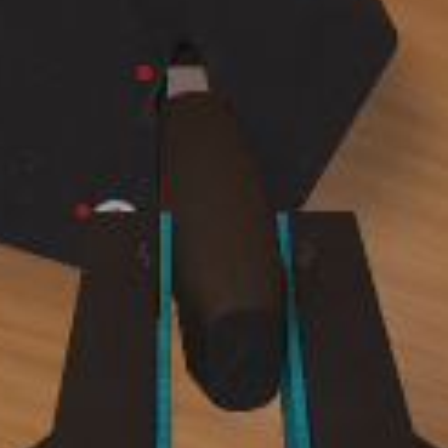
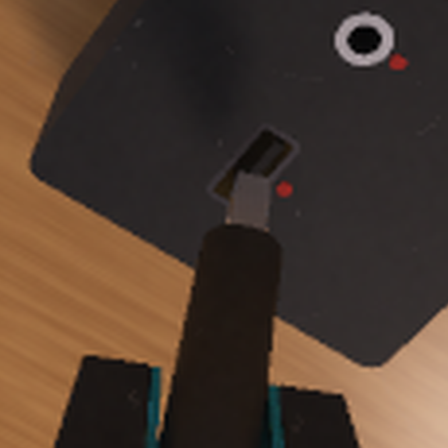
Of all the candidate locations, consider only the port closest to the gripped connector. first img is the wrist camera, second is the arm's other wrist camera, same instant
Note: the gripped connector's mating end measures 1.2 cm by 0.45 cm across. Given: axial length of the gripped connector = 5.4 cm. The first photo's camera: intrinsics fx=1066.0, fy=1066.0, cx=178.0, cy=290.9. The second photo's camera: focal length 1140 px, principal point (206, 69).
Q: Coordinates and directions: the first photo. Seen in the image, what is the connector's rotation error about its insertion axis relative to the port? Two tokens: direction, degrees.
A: anticlockwise 24

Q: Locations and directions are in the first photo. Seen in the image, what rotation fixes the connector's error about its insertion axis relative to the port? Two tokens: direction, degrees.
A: clockwise 24

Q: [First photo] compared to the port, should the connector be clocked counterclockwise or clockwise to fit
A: clockwise

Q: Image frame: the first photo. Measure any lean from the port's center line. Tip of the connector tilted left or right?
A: Left

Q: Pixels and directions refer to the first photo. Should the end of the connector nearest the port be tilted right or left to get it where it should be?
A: right

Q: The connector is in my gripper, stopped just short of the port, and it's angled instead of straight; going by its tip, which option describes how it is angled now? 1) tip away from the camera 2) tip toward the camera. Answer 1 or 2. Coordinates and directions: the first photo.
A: 1

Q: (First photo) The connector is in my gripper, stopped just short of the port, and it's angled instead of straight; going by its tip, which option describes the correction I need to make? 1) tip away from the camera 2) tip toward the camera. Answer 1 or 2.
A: 2
